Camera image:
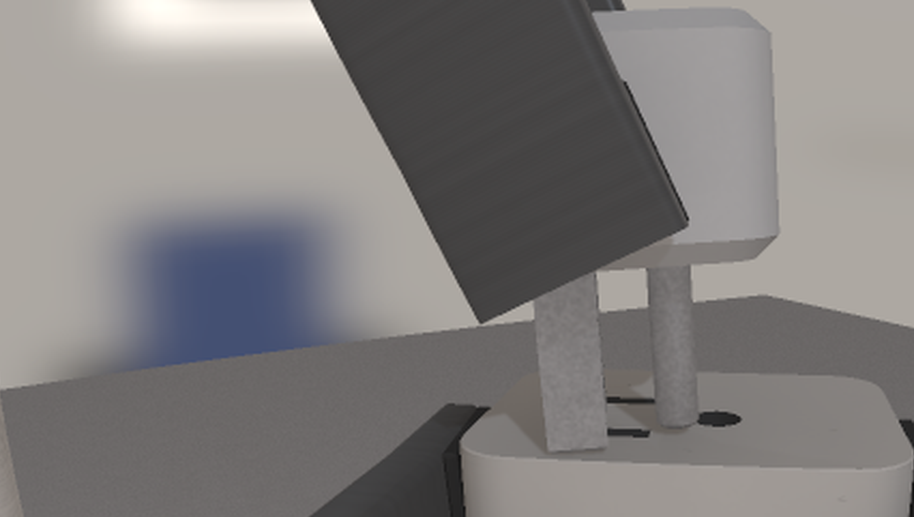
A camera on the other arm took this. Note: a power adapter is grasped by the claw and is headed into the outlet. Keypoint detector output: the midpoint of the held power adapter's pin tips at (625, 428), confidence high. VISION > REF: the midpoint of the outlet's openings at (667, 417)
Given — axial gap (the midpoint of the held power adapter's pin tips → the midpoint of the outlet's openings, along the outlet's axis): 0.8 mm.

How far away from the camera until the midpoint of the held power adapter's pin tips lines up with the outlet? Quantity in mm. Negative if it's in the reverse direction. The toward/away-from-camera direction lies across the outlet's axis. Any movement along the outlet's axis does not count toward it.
6.5

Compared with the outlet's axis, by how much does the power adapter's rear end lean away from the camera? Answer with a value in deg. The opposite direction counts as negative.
1

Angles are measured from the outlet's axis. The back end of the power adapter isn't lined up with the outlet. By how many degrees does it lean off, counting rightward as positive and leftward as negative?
-4°

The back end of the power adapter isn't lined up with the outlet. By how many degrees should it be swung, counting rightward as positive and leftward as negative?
+4°

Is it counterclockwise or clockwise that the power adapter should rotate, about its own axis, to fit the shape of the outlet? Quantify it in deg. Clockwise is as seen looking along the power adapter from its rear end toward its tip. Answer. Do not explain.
10° clockwise

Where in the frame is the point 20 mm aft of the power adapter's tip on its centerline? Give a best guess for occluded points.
(612, 248)

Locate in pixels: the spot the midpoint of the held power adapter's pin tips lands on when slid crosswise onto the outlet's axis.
(667, 411)

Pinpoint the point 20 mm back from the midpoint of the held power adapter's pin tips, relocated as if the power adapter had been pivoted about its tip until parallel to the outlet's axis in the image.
(624, 248)

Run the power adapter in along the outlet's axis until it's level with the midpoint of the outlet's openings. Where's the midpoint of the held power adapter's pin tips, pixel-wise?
(625, 434)
